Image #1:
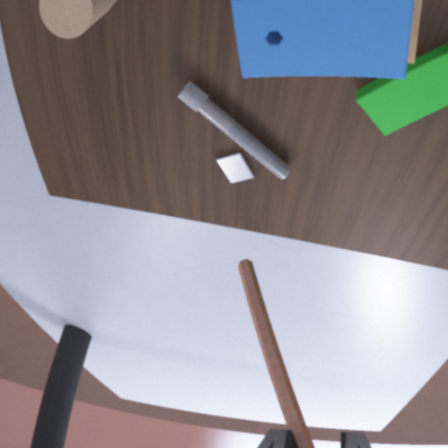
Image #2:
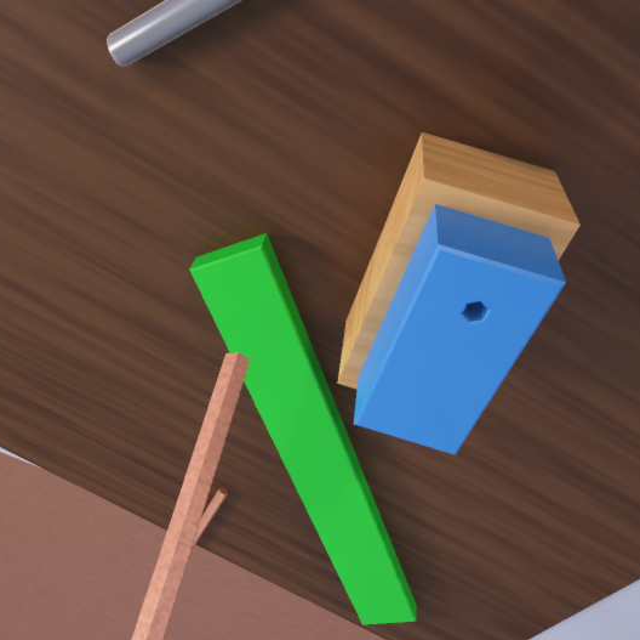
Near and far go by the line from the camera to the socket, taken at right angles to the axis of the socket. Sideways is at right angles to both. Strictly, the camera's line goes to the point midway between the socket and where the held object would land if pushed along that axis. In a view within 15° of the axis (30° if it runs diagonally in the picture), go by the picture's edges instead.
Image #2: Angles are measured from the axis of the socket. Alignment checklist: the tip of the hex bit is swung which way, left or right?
right
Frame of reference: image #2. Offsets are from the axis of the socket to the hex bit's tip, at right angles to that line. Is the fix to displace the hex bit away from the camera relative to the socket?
Yes
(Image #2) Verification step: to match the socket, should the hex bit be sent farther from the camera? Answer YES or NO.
YES
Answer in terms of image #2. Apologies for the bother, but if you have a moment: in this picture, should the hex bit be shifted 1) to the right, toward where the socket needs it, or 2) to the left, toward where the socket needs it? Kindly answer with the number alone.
1
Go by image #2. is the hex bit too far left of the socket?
yes
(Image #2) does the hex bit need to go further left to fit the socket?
no
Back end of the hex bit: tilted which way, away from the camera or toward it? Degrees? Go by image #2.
Away from the camera, 23°
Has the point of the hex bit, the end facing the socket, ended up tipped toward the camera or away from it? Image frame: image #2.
Toward the camera
